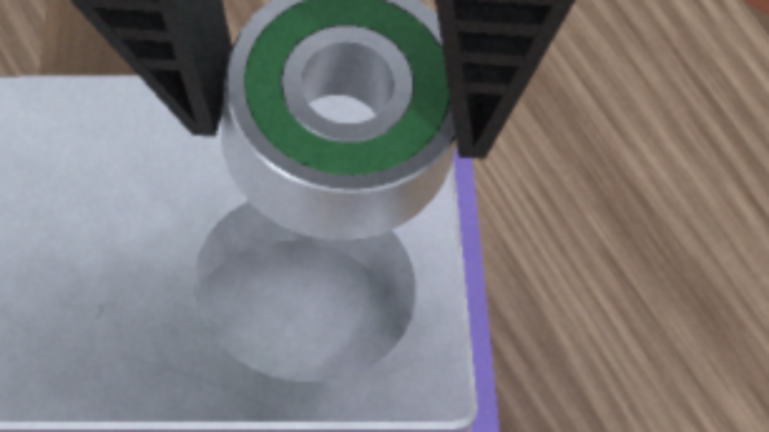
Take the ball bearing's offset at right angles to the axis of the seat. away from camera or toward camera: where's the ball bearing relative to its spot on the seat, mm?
away from camera, 6.3 mm

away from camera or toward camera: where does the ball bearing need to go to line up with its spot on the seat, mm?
toward camera, 6.3 mm

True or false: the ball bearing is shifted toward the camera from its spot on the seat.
False

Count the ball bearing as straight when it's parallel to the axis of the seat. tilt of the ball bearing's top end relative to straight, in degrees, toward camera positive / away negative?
+6°

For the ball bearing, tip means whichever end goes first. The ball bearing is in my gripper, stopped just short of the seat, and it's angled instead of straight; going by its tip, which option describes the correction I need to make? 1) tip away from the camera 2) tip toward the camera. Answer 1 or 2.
2

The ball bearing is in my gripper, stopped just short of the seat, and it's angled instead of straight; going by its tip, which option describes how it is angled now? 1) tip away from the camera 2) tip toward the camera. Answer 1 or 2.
1
